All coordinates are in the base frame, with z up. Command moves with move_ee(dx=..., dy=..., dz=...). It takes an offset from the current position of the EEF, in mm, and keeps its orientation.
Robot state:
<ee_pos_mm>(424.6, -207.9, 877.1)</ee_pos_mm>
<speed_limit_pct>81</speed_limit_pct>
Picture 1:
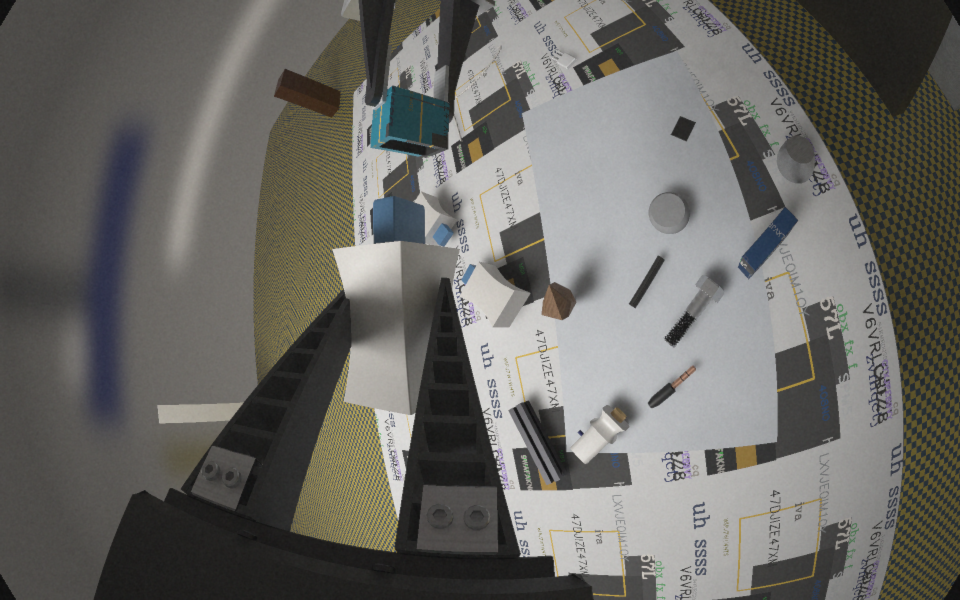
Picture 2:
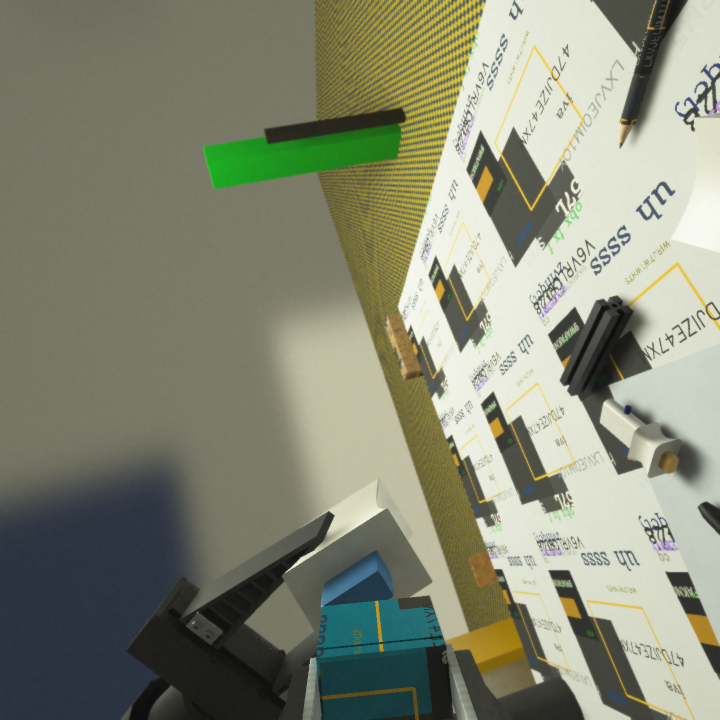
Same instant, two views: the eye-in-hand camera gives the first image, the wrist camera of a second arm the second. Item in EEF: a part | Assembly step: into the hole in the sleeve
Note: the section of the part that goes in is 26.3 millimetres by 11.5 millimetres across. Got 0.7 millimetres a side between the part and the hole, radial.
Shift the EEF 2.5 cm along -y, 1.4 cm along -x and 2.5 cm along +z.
move_ee(dx=-14.0, dy=-25.0, dz=25.0)
